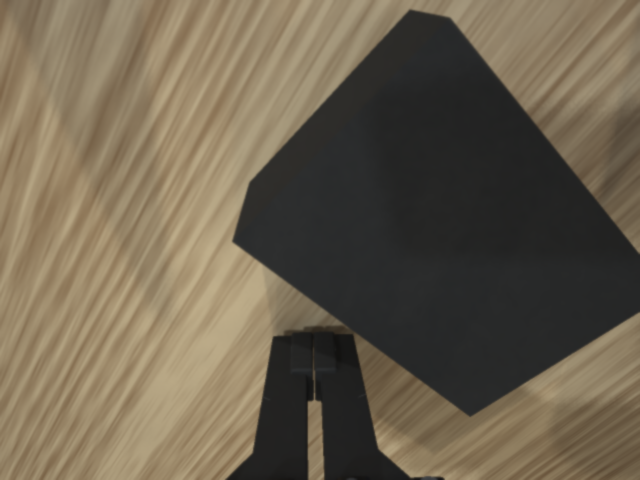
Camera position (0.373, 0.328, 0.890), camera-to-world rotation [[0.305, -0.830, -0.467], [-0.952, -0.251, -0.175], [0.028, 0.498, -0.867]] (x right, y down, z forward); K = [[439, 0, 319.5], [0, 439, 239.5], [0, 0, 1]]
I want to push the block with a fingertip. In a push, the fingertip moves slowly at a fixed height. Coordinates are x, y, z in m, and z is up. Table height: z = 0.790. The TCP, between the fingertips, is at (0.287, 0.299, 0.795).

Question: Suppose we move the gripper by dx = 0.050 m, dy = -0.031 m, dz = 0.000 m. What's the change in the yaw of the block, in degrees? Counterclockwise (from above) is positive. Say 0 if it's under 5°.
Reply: 48
